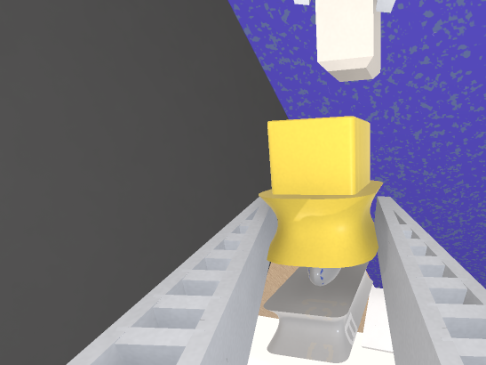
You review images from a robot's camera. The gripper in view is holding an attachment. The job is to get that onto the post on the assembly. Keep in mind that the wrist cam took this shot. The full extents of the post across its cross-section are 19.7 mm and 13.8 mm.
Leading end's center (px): x=323, y=121
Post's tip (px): x=351, y=75
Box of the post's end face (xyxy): [327, 67, 372, 81]
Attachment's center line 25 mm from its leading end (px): x=326, y=212
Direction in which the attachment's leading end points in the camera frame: [-0.04, -0.97, -0.22]
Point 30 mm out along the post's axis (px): x=353, y=185
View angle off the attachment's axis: 86.2°
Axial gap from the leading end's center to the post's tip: 12.0 mm
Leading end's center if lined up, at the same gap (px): x=352, y=121
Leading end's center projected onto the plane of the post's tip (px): x=321, y=74
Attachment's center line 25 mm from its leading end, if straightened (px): x=326, y=212

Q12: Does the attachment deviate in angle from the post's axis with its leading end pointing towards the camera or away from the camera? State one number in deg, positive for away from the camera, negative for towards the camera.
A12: 0.0

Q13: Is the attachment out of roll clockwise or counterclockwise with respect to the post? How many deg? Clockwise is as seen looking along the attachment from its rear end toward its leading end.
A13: Counterclockwise, 1.3°

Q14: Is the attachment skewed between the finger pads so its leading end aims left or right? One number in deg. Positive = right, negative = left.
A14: -3.5

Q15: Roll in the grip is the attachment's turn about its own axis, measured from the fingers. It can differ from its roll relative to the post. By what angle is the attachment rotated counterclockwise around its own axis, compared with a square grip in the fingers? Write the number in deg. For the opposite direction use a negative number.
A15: 14.8

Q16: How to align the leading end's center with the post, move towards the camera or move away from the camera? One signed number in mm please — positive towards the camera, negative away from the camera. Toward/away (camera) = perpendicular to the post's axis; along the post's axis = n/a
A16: -3.4

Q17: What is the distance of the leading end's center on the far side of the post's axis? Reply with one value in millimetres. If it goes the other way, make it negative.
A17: -3.4
